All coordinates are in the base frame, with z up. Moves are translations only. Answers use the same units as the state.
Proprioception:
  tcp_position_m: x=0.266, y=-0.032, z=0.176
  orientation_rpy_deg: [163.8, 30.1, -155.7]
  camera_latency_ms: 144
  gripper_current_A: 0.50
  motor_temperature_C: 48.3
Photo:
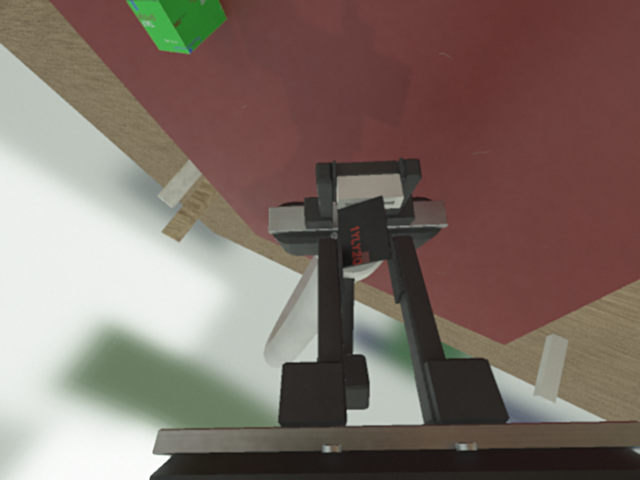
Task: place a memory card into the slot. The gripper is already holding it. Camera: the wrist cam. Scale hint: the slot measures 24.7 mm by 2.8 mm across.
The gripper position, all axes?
x=0.266, y=-0.032, z=0.176
